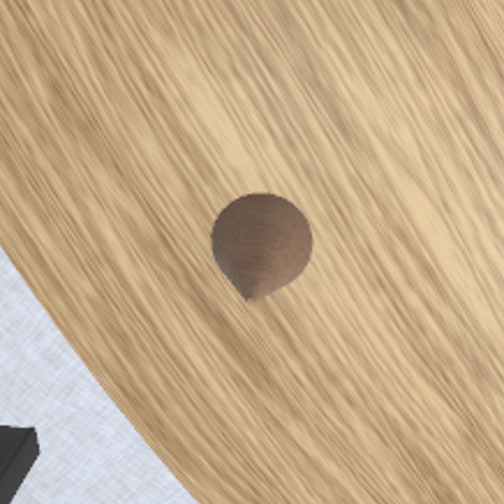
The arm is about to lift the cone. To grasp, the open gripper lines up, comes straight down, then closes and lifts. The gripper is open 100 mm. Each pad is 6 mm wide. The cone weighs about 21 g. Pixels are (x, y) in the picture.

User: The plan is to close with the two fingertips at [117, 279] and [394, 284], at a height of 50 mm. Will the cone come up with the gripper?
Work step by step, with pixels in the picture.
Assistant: Way in: clear.
The fingers overlap it by 17 mm from their tips.
Width at the pads: 12 mm
Once gripped, the pads press on it about 15° from head-on.
Weight: about 21 g
Center of mass: [259, 255], 0 mm horizontally from the middle of where it's gripped
The pads can hold that.
Answer: Yes
